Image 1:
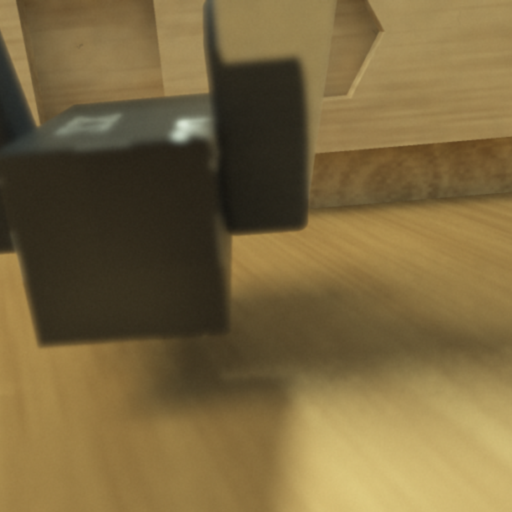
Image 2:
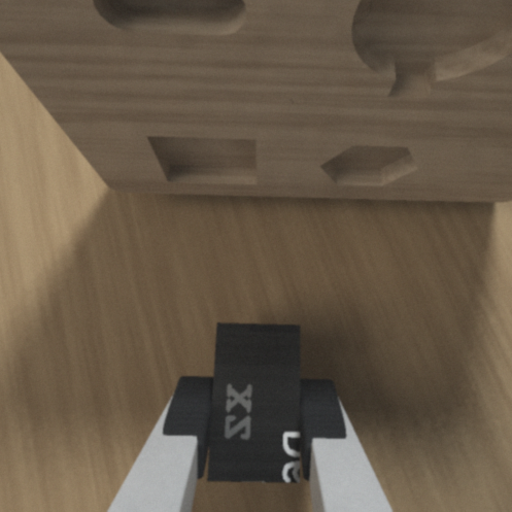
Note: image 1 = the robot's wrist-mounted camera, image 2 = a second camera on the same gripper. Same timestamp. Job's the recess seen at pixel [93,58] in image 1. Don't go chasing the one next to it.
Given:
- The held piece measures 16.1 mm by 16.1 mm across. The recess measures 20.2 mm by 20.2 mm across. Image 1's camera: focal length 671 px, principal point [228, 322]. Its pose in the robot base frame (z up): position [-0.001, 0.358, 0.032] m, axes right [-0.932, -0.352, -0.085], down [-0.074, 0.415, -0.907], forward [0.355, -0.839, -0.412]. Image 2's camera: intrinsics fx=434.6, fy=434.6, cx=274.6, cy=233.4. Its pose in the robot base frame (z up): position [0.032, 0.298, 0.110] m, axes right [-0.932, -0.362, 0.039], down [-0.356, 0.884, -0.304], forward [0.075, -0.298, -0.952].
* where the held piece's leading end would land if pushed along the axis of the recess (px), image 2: [261, 186]
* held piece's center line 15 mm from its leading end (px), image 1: [139, 207]
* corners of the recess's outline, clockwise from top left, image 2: [146, 136], [256, 139], [256, 184], [167, 181]
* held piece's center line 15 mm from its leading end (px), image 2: [256, 403]
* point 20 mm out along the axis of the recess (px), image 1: [64, 68]
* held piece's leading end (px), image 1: [156, 171]
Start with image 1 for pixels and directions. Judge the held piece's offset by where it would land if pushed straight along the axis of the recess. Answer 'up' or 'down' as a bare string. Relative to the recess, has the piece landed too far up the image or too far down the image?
down
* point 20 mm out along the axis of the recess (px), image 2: [201, 256]
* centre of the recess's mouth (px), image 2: [207, 162]
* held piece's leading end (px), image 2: [258, 327]
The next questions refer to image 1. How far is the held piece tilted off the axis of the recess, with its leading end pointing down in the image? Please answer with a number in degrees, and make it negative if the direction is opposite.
-1
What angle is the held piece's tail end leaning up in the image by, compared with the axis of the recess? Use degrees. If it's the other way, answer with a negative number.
-1
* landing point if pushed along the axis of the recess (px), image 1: [176, 128]
